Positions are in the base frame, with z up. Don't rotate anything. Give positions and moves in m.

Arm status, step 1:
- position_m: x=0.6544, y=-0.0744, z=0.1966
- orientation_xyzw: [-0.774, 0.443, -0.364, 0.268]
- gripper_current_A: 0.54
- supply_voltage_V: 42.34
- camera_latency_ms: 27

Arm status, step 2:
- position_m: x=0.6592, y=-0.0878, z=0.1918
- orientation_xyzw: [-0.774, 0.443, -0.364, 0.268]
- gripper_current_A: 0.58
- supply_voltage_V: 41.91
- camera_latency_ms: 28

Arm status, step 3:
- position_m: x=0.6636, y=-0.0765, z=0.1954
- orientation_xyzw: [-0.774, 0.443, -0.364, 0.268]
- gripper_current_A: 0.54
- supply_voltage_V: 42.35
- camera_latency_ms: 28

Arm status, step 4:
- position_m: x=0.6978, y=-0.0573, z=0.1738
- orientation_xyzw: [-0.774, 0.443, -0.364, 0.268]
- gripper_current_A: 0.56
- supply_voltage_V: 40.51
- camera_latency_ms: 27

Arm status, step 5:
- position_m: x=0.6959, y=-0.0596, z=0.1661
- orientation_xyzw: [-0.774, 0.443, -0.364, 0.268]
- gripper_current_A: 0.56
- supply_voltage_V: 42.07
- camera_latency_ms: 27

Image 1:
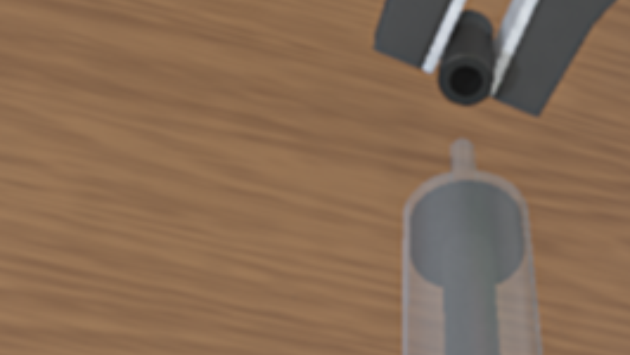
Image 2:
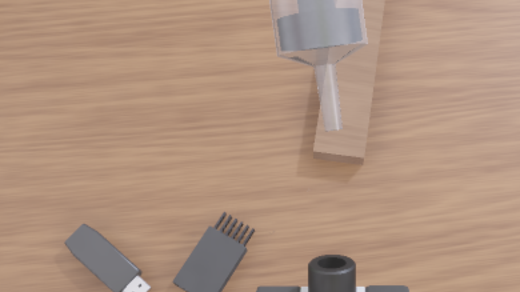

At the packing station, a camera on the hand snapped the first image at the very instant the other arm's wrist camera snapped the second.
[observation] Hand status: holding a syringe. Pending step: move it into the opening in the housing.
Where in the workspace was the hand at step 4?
x=0.6978, y=-0.0573, z=0.1738
